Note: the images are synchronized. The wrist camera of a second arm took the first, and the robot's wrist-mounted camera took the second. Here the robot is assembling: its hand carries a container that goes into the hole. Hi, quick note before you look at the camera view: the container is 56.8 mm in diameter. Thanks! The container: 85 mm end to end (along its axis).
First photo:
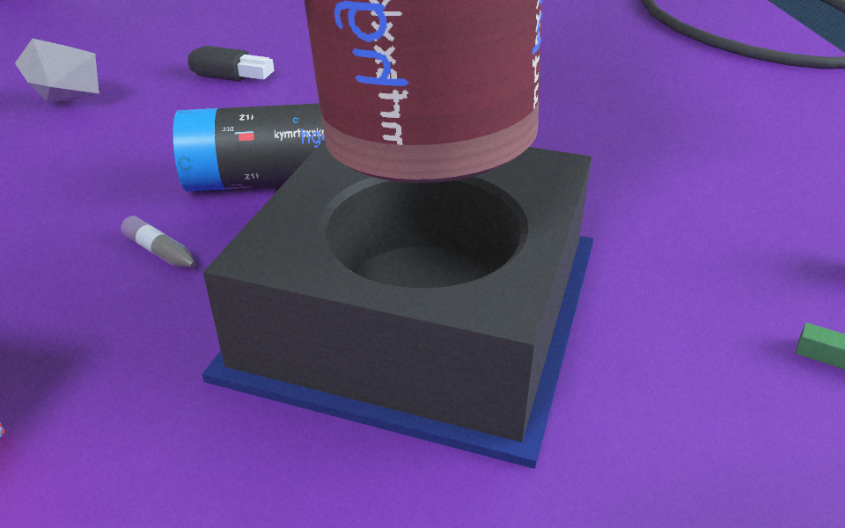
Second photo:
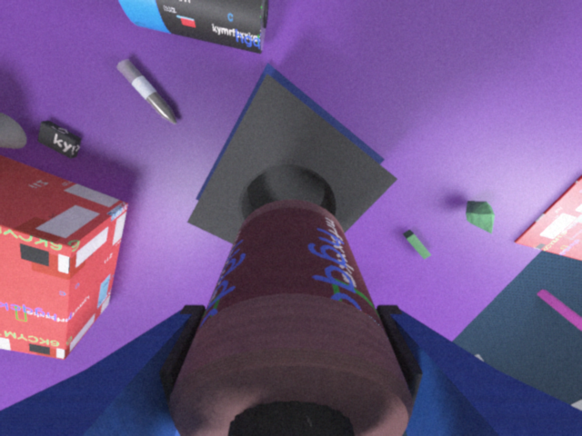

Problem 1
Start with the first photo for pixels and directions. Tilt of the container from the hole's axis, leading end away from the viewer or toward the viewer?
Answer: Toward
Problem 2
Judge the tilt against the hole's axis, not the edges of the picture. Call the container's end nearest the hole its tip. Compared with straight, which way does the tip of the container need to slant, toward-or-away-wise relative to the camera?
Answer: Away from the camera
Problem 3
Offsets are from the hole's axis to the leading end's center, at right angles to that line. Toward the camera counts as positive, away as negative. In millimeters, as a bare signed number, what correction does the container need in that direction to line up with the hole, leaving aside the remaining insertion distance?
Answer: -4
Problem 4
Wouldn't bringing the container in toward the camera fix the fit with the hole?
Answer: No
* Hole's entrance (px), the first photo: (423, 221)
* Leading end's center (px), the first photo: (431, 135)
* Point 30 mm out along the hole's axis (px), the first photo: (423, 131)
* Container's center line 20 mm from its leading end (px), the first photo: (426, 63)
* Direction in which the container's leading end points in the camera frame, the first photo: [0.06, 0.82, 0.57]
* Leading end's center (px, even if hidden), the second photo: (291, 247)
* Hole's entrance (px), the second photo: (287, 212)
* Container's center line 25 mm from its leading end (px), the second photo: (291, 281)
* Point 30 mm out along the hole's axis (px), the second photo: (289, 240)
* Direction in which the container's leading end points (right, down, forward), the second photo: [0.00, -0.46, 0.89]
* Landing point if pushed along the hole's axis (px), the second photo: (289, 217)
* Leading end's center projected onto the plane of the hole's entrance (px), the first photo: (430, 228)
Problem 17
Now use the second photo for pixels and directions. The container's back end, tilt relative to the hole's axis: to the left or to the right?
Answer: Left
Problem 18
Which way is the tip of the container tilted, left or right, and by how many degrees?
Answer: Right, 2 degrees
